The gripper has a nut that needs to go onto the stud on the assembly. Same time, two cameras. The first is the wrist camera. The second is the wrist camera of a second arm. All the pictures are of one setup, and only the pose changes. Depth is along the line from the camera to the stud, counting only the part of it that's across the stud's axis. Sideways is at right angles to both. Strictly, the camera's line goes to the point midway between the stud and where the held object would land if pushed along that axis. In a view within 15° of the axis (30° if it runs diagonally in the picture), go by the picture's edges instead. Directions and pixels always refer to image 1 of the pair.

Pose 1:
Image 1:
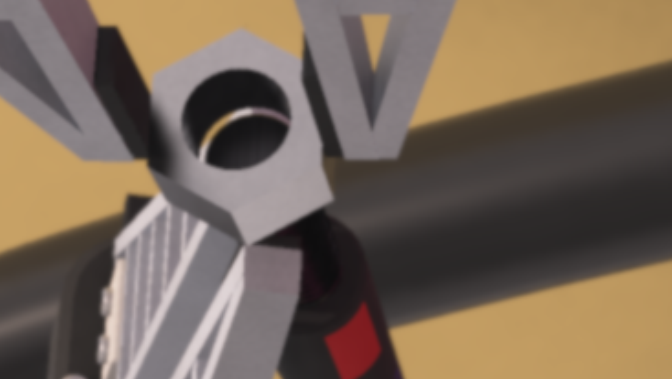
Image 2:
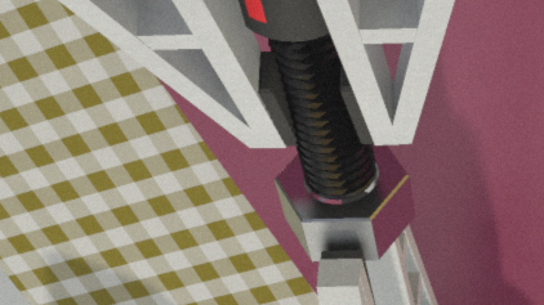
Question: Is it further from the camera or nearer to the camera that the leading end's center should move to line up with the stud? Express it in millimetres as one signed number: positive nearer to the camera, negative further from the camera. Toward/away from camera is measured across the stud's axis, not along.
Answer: 0.0
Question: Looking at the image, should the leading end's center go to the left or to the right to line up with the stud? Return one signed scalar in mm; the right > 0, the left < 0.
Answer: 0.0
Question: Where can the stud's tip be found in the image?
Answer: (253, 157)
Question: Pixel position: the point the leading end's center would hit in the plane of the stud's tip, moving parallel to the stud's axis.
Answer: (252, 158)

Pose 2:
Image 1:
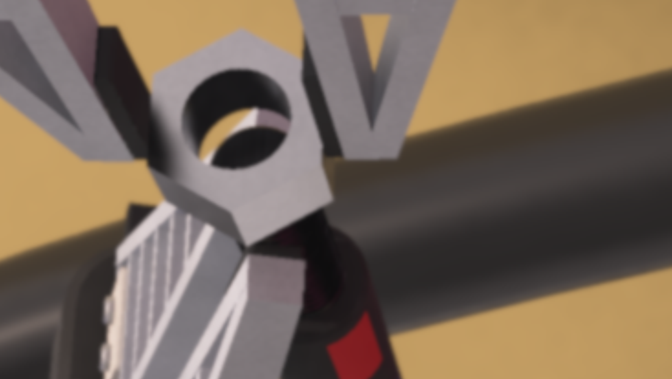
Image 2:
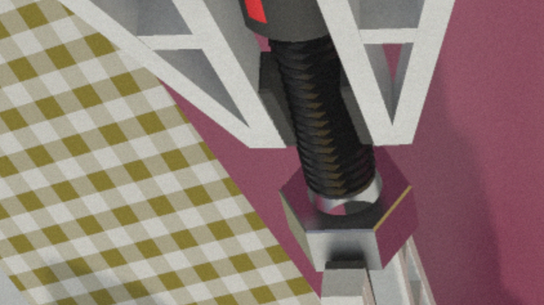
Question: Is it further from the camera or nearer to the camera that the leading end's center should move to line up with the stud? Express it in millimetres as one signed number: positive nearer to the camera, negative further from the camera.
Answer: 0.1
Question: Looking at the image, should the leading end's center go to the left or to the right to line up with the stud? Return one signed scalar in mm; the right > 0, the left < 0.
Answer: 0.0
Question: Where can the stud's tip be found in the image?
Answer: (257, 169)
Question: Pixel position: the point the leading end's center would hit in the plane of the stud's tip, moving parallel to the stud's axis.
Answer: (256, 168)

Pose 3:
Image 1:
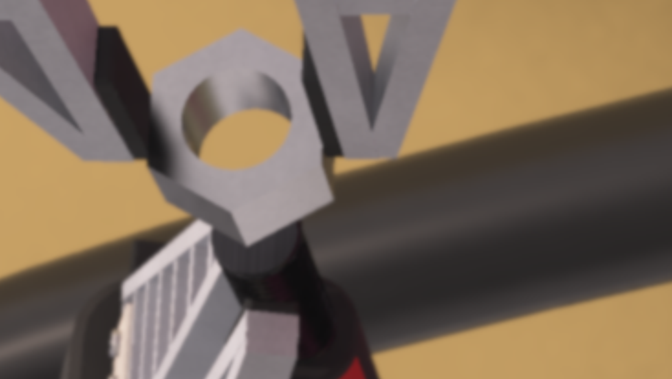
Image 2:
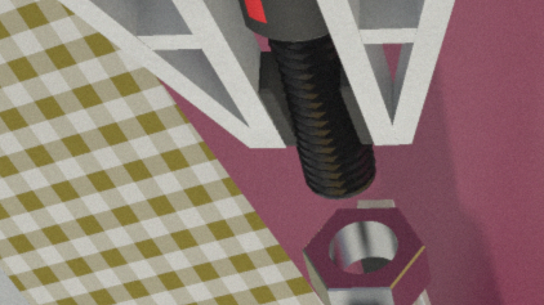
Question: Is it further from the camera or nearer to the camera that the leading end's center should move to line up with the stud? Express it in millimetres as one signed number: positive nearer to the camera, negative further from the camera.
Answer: -1.3
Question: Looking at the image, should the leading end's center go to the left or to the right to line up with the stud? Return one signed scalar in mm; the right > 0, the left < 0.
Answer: -2.8
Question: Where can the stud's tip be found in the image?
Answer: (254, 233)
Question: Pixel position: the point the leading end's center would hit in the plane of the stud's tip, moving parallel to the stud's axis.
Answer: (283, 233)

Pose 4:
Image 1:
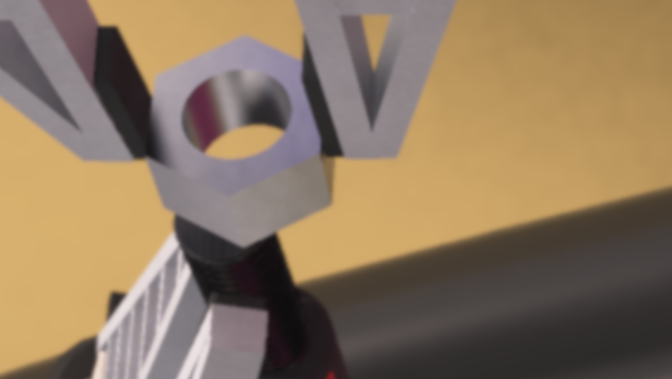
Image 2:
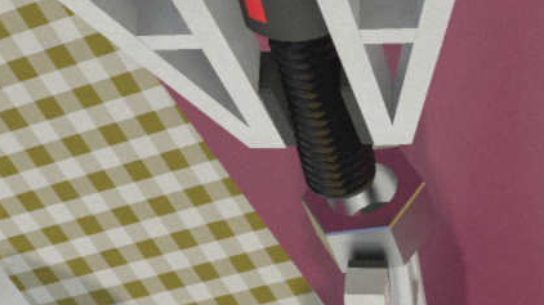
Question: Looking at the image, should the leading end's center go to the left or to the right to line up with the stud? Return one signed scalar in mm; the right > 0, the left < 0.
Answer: -4.6
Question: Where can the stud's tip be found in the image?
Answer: (220, 218)
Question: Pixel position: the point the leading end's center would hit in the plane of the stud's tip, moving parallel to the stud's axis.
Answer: (265, 206)

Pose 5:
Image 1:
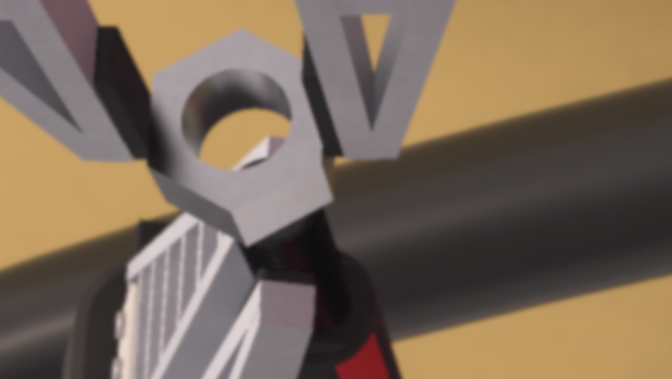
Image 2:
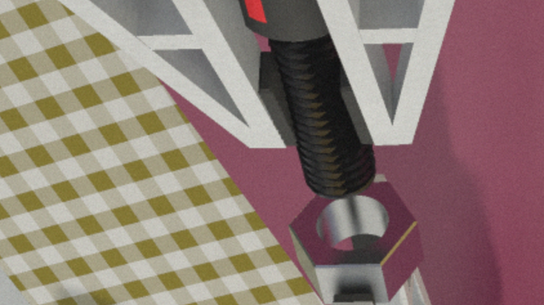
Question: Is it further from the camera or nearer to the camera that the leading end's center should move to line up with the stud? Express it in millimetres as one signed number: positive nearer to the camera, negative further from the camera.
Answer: 0.0
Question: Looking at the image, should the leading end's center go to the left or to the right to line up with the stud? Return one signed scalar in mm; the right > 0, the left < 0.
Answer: 0.0
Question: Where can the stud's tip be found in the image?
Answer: (269, 199)
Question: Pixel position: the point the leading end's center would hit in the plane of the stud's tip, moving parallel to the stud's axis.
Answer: (269, 199)
